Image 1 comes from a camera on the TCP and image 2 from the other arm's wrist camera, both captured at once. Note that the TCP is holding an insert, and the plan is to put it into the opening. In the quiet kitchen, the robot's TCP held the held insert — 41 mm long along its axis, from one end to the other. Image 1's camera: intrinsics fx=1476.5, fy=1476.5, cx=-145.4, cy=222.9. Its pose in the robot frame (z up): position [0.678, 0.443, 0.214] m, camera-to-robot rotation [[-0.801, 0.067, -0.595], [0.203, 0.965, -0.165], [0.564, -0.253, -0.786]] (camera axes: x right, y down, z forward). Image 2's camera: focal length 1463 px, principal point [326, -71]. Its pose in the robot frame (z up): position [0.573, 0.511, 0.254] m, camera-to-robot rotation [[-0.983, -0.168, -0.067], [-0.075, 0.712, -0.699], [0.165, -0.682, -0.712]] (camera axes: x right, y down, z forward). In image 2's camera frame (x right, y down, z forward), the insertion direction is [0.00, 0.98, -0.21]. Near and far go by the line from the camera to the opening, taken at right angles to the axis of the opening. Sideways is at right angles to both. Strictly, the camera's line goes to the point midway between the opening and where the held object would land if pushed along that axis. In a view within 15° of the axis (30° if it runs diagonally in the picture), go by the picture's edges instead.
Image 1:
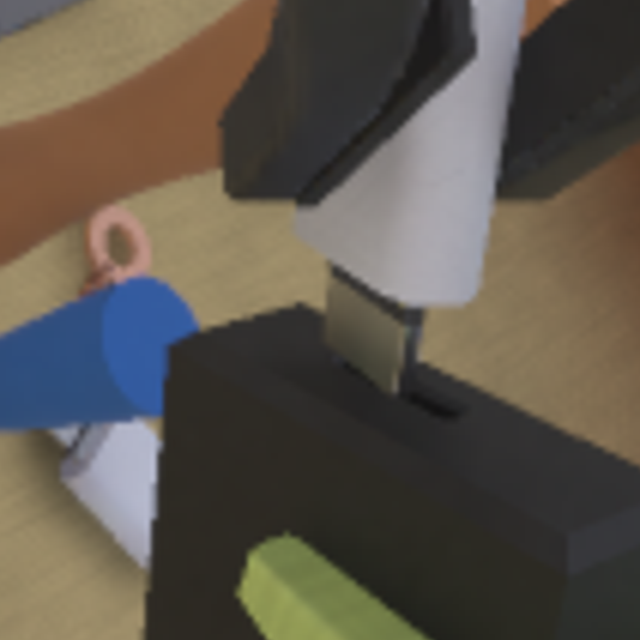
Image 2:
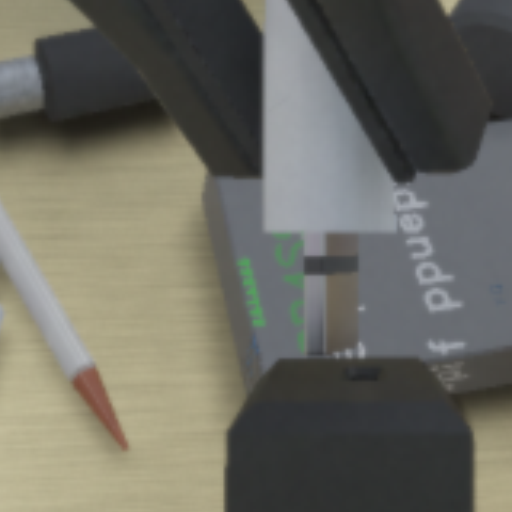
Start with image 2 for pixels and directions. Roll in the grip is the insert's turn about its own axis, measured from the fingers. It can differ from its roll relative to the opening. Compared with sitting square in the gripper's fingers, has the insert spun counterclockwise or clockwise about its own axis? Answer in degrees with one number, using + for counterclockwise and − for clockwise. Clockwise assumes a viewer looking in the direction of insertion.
14.5
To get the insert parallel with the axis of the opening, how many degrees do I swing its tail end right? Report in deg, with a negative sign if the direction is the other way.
0.0
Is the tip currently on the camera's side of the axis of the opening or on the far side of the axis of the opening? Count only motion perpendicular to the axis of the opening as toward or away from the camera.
Far side
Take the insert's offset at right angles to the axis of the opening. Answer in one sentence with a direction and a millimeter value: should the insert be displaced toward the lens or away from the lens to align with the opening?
It should be displaced 1.6 mm toward the lens.
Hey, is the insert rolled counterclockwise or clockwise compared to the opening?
Clockwise
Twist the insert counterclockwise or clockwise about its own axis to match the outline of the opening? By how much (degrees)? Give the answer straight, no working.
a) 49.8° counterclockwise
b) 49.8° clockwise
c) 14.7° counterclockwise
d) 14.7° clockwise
c
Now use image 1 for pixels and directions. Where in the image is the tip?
[365, 366]
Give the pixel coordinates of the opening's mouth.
[398, 383]
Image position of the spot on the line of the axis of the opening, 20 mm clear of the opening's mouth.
[427, 185]
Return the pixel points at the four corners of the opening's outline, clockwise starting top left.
[335, 359], [354, 353], [465, 409], [445, 416]
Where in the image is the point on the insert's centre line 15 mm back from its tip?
[385, 218]
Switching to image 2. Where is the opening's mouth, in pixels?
[363, 373]
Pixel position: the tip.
[332, 351]
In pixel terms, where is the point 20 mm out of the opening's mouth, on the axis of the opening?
[362, 156]
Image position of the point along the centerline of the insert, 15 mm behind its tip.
[331, 190]
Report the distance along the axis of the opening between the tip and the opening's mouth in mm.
1.8 mm
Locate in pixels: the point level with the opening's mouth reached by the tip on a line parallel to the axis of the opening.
[332, 371]
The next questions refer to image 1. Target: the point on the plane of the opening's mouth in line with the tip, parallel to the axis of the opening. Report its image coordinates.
[362, 384]
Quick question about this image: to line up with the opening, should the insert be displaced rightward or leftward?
It should be displaced rightward.
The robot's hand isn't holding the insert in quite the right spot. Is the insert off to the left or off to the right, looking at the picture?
It's off to the left.
